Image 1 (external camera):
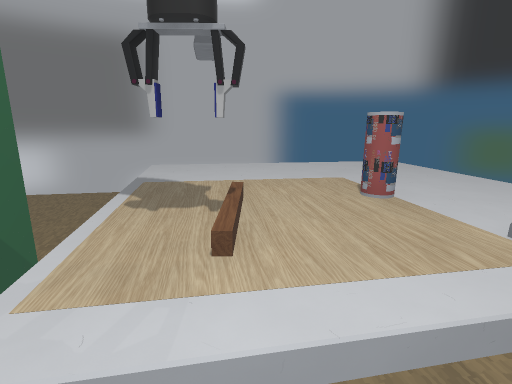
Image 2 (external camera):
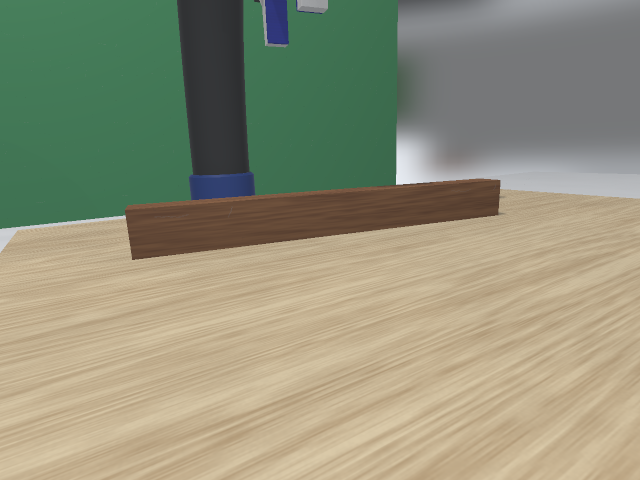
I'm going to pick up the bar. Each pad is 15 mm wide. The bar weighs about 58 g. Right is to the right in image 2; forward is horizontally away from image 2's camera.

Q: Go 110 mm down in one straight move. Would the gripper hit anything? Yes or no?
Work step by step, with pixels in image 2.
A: Path of the gripper's tip: (292, 30) to (300, 204)
Height above the table: 120 mm to 11 mm
After 98 mm, a finger hits the bar at (309, 192).
Answer: Yes
